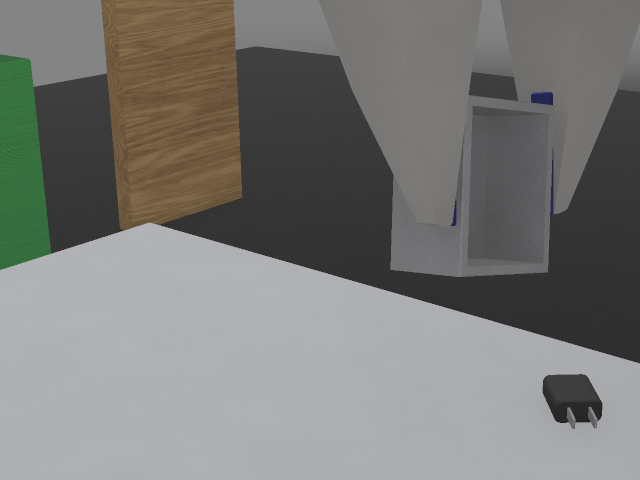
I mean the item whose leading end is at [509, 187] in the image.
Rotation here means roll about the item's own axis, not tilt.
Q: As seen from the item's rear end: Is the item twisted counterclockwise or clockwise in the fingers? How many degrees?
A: counterclockwise, 4 deg
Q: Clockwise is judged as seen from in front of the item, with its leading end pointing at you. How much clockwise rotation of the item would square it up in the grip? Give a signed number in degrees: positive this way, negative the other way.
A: -4
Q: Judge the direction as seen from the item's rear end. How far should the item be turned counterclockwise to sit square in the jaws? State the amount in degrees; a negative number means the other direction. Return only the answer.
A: -4
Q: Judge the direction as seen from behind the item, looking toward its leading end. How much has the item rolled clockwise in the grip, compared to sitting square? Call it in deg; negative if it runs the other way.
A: -4
